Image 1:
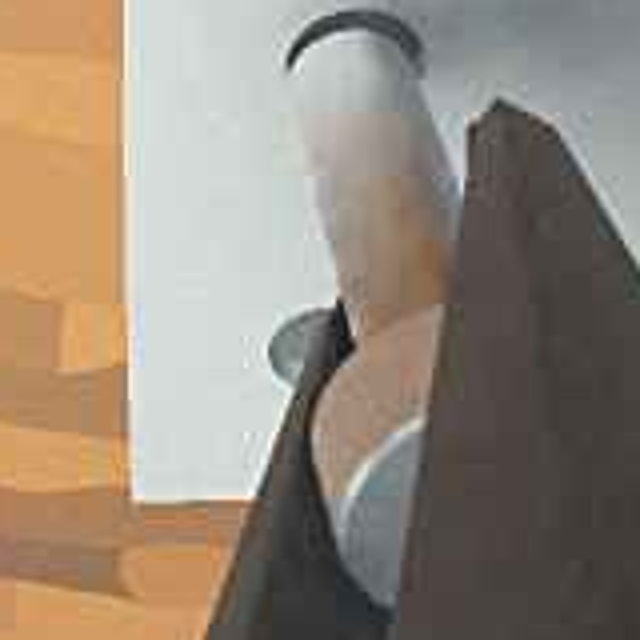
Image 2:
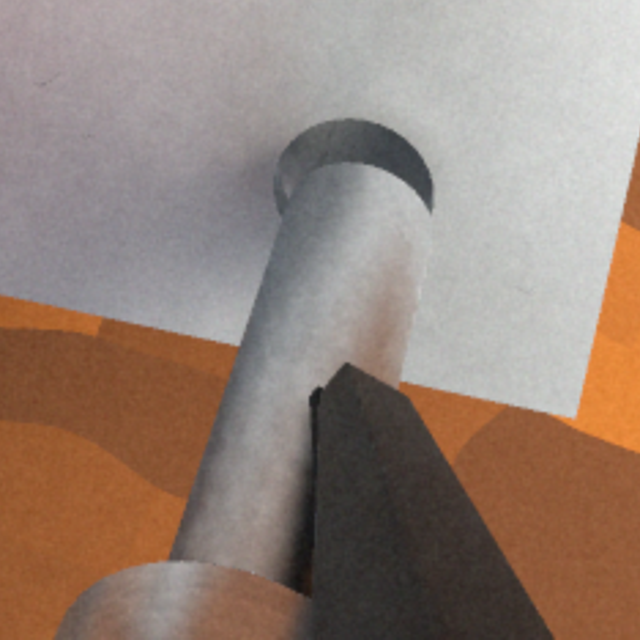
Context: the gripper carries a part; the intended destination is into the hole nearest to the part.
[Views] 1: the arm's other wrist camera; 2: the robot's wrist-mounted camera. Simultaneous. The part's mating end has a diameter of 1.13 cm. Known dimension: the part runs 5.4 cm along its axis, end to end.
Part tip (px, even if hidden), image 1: [348, 84]
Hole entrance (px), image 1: [355, 66]
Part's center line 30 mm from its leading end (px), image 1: [419, 291]
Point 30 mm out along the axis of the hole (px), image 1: [390, 311]
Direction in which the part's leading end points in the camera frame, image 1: [-0.25, -0.56, 0.79]
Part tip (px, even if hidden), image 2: [360, 219]
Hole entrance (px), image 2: [353, 191]
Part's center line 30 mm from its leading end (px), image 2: [277, 511]
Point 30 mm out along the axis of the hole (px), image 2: [315, 429]
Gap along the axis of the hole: 3.1 mm
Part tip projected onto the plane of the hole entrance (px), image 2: [363, 199]
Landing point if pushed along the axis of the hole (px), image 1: [345, 62]
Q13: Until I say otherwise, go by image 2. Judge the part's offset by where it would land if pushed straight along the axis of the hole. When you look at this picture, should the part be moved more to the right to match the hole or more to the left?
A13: left
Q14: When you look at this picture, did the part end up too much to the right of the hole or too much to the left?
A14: right
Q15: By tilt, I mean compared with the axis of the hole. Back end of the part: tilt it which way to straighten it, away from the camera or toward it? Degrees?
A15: Toward the camera, 8°
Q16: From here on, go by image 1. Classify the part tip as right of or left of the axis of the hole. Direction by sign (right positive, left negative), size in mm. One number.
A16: -0.8
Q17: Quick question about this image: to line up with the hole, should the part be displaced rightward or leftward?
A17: It should be displaced rightward.
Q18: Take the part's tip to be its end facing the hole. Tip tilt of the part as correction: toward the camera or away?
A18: As correction, the tip should be tilted 7° toward the camera.
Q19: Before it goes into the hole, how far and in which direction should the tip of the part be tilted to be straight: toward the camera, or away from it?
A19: 7° toward the camera
